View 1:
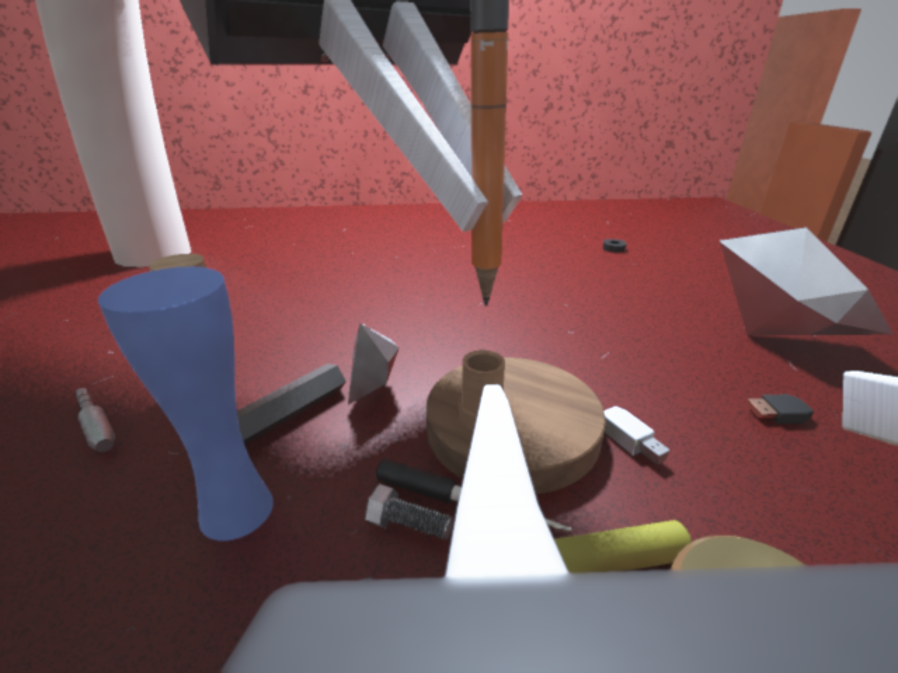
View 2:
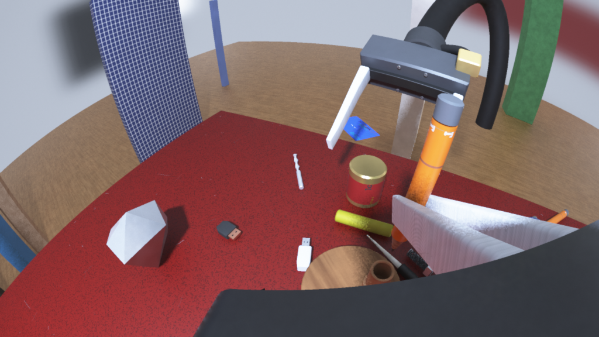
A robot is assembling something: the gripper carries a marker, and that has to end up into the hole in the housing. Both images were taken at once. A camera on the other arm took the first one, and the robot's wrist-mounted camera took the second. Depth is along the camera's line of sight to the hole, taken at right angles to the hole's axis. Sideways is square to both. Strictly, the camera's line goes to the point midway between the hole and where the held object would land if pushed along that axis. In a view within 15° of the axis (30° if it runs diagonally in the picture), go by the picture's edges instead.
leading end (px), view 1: [486, 305]
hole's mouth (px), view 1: [483, 361]
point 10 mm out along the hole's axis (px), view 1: [484, 343]
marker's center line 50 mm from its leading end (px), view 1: [487, 196]
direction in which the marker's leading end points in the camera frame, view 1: [0.03, 0.86, 0.51]
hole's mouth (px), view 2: [382, 270]
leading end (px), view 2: [392, 250]
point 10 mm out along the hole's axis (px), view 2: [385, 264]
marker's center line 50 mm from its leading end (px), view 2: [413, 205]
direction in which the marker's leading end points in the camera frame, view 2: [0.00, 0.77, 0.64]
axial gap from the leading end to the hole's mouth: 30 mm
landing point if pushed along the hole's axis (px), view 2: [382, 270]
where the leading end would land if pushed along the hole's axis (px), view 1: [483, 361]
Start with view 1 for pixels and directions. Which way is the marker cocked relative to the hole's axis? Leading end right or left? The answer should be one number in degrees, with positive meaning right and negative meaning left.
2
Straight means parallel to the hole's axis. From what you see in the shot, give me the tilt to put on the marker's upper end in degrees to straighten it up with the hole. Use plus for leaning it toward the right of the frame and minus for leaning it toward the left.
2°
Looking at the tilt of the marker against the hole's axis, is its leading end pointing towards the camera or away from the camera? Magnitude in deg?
away, 1°
